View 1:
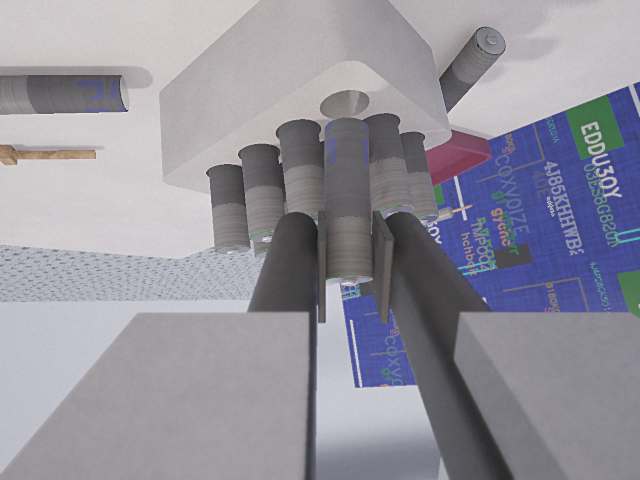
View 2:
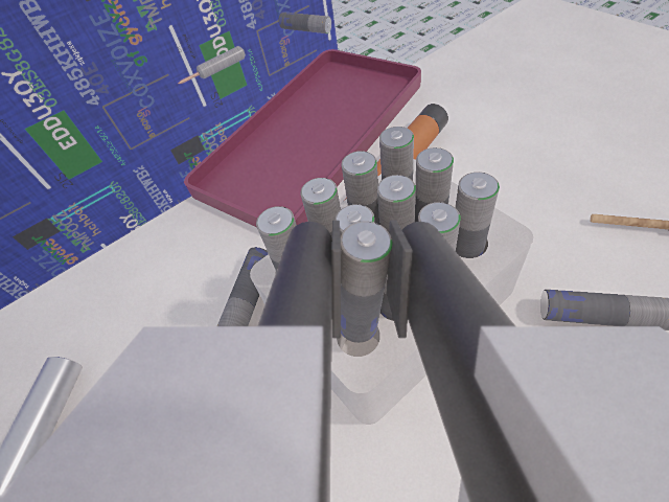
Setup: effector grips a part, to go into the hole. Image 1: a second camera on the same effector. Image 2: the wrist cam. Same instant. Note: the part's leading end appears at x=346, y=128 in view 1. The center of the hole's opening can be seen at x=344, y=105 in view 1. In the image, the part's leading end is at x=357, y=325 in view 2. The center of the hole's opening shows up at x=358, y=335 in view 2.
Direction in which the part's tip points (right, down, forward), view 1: [0.00, -0.97, 0.24]

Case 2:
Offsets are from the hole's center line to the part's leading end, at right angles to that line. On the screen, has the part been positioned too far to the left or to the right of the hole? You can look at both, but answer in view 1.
It has been positioned too far to the left.

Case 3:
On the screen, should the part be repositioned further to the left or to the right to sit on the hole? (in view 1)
It should be repositioned further to the right.
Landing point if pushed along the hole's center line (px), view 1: x=342, y=106
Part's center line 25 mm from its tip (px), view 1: x=347, y=200
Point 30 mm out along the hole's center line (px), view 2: x=350, y=295
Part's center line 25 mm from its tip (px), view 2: x=361, y=288
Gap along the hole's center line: 8.0 mm
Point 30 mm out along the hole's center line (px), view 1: x=358, y=190

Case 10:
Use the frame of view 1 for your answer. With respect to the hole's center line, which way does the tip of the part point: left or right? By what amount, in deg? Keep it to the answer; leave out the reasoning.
8° right

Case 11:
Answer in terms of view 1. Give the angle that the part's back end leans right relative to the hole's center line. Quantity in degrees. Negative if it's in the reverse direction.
-8
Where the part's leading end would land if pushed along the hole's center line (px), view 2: x=359, y=334

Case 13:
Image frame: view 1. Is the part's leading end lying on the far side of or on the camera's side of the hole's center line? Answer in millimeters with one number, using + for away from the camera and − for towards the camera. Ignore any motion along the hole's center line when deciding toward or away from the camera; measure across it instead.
0.4
